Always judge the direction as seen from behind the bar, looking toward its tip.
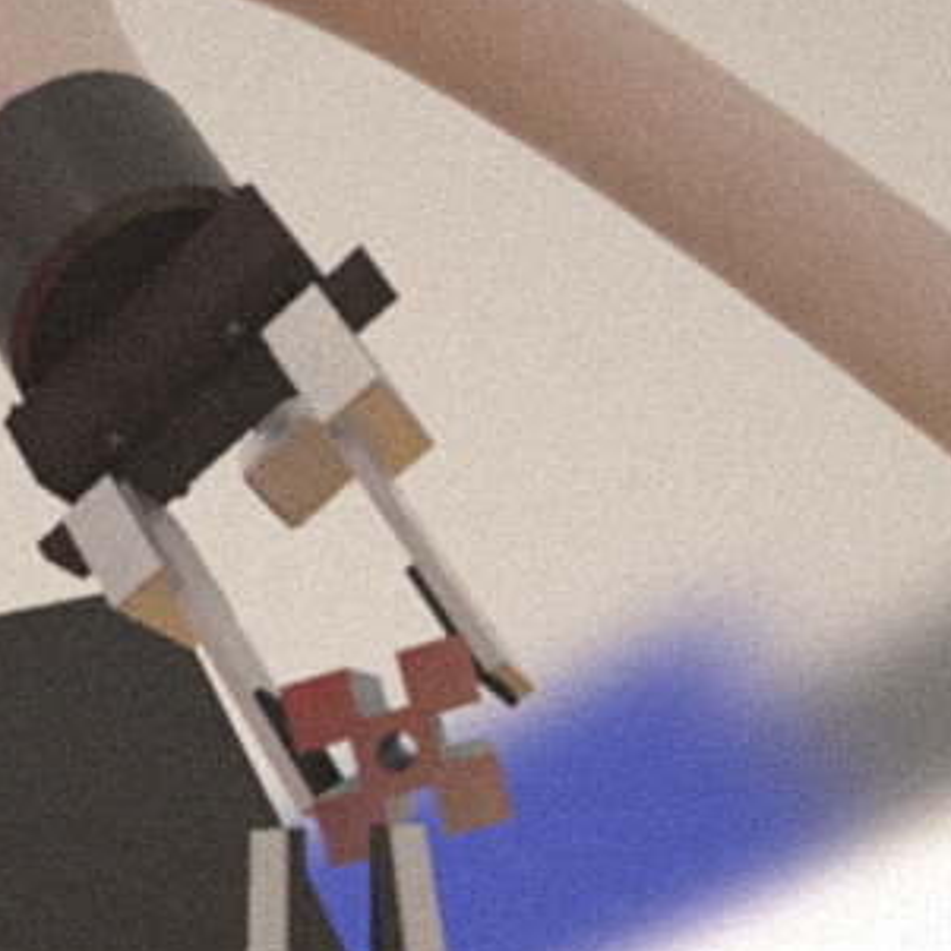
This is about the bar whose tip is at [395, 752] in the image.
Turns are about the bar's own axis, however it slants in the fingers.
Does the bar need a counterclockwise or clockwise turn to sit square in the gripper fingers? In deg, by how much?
21° clockwise
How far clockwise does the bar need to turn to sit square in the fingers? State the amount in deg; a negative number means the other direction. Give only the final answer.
+21
